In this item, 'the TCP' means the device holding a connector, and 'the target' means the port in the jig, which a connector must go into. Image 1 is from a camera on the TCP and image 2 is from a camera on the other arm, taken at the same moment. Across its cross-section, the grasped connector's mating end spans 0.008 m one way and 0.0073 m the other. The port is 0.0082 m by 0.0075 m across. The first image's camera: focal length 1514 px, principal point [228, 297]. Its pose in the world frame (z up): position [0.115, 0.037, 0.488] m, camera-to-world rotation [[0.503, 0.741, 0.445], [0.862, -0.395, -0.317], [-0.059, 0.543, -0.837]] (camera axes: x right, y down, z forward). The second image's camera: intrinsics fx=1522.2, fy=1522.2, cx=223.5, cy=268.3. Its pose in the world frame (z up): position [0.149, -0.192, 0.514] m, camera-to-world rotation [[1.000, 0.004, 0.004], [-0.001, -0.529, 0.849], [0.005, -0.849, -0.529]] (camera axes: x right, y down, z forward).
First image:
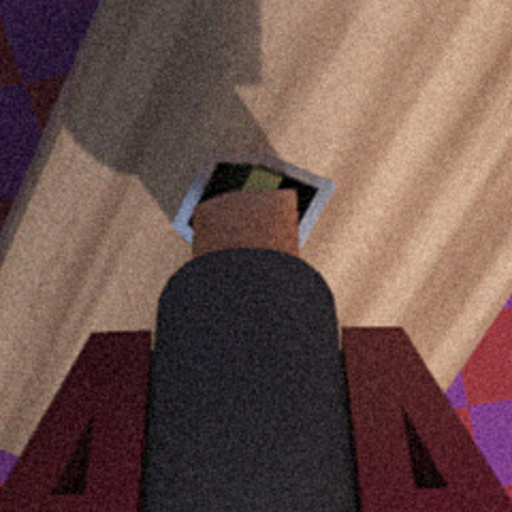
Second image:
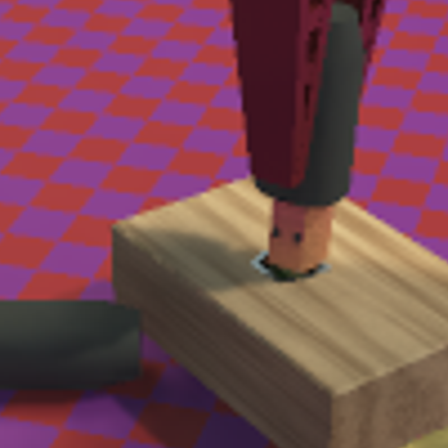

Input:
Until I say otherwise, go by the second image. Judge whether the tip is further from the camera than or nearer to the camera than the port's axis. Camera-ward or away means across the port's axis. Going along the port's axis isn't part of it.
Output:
Nearer
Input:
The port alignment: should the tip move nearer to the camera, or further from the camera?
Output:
Further
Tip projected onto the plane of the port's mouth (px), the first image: [246, 226]
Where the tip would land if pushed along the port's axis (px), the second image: [294, 266]
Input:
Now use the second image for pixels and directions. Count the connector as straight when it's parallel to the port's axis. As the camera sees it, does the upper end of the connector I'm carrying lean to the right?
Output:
Yes
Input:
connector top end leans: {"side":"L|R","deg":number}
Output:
{"side":"R","deg":3}
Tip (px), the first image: [245, 236]
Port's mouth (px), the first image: [248, 212]
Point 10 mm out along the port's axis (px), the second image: [290, 207]
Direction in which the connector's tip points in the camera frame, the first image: [0.00, -0.57, 0.82]
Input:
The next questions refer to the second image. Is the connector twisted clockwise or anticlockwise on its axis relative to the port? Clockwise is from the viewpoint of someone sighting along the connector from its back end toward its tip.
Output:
Anticlockwise
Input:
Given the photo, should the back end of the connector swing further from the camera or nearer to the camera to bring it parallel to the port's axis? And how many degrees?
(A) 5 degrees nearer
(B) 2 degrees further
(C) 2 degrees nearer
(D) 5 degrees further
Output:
C
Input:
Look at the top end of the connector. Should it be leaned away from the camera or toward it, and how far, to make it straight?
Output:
Toward the camera, 2 degrees
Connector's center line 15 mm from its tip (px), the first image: [247, 359]
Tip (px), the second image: [294, 258]
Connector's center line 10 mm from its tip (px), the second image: [300, 200]
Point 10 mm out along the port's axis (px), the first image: [241, 286]
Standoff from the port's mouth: 1.4 mm
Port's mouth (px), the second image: [288, 264]
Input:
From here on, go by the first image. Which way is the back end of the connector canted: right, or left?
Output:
It's canted right.
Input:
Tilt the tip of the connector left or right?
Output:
Right
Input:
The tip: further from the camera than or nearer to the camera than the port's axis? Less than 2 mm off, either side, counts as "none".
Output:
none
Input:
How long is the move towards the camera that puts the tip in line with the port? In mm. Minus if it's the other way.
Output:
1.2
